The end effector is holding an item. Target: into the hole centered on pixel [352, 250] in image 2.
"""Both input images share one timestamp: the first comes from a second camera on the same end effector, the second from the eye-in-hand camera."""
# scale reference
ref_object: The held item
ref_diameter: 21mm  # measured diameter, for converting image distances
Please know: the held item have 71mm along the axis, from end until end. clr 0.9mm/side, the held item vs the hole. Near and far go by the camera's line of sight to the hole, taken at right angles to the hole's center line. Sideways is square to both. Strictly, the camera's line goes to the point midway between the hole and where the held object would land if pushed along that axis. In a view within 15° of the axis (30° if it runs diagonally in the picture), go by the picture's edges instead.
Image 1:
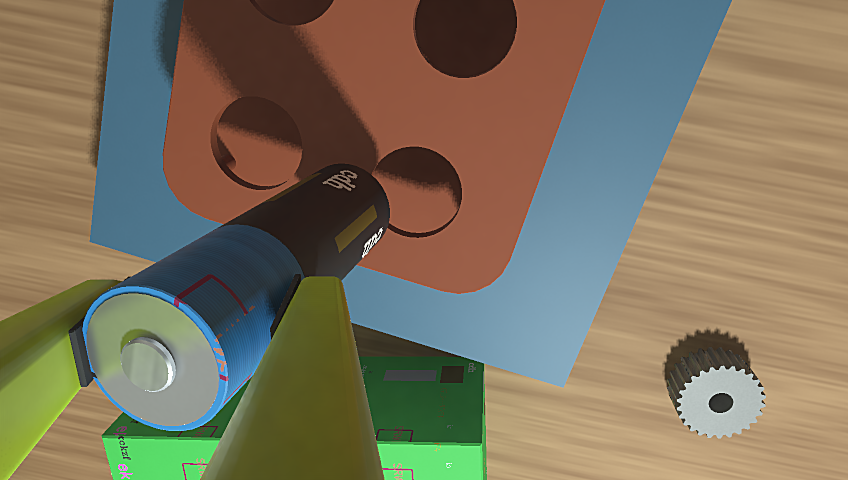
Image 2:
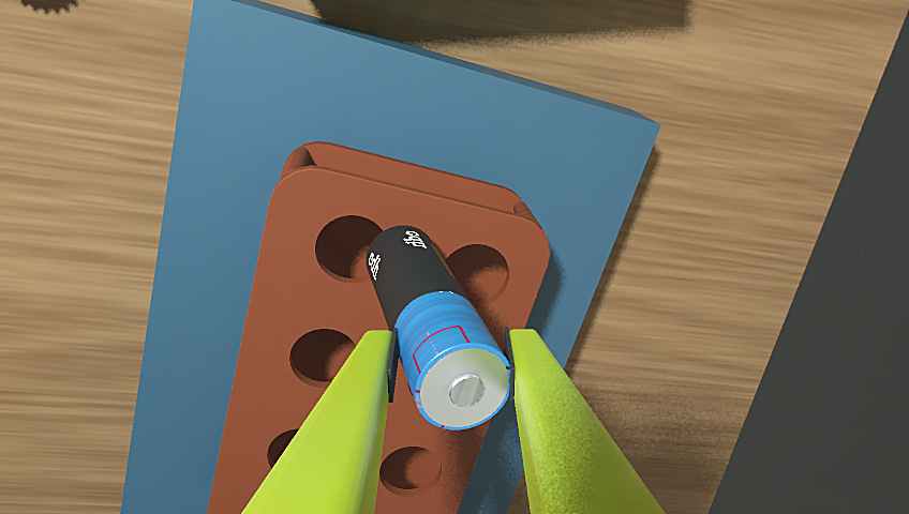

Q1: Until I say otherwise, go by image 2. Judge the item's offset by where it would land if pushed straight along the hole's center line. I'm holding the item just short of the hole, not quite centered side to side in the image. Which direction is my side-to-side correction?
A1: Leftward.
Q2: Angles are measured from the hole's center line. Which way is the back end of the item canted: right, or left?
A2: It's canted right.
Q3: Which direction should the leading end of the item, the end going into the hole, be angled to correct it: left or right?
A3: right
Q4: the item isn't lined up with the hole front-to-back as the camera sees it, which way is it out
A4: forward, toward the camera
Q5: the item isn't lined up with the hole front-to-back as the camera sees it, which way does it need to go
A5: back, away from the camera
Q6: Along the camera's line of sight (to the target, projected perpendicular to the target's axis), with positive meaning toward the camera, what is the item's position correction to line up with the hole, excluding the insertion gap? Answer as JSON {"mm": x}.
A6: {"mm": -1.1}
